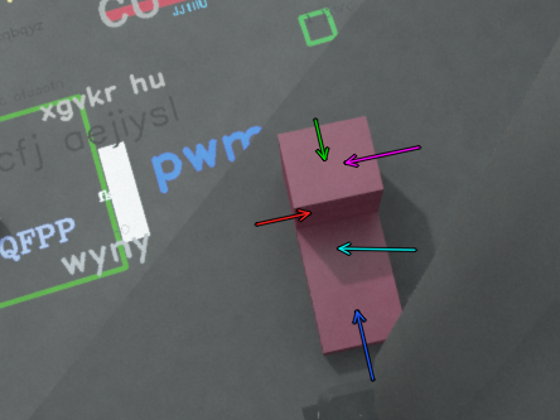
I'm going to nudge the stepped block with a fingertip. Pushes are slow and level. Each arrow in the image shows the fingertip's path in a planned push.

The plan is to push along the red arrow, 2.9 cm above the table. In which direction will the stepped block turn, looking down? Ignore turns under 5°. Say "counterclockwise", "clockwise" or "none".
none

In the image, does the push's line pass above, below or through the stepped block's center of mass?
Through it

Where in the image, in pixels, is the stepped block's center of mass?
(335, 210)

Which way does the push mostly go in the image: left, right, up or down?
right

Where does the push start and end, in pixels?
From (256, 224) to (309, 213)
